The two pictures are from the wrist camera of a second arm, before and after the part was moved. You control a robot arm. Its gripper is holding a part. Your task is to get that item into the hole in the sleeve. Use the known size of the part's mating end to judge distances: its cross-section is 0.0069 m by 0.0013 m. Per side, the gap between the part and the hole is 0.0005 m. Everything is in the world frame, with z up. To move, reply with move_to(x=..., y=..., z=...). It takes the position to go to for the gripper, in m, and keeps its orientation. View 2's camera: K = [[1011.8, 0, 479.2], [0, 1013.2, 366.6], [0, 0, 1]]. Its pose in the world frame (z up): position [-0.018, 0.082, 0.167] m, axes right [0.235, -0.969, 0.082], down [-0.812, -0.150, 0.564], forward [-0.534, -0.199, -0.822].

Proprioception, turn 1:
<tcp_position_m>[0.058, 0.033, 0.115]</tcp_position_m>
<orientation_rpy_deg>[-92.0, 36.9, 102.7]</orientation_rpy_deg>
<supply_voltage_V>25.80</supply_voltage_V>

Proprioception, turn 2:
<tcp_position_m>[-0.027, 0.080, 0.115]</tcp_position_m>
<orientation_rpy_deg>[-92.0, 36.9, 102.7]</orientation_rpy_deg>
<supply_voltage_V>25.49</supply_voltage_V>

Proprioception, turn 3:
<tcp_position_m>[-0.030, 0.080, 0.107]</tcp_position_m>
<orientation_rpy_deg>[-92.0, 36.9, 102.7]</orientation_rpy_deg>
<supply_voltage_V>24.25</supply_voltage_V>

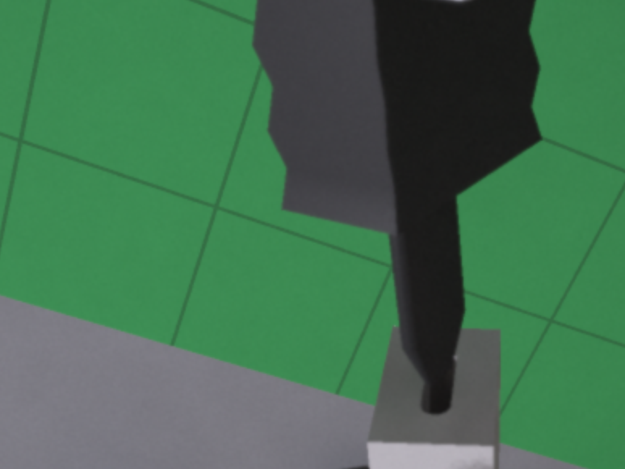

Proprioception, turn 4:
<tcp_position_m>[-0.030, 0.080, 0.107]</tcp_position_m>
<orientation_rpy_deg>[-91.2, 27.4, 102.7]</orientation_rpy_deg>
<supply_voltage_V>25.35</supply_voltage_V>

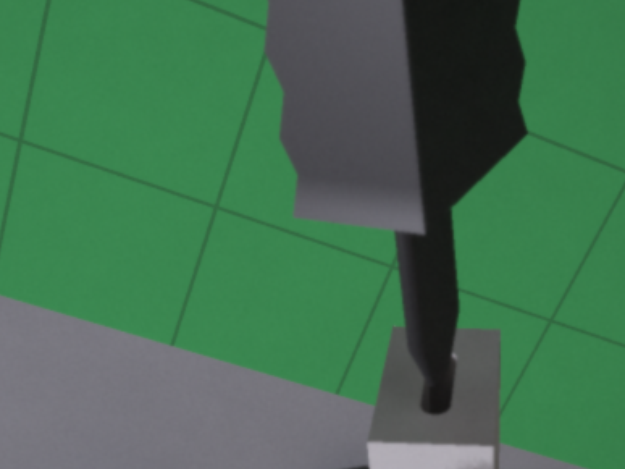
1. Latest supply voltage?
25.35 V
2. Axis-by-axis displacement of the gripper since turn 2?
[-0.003, 0.000, -0.008]
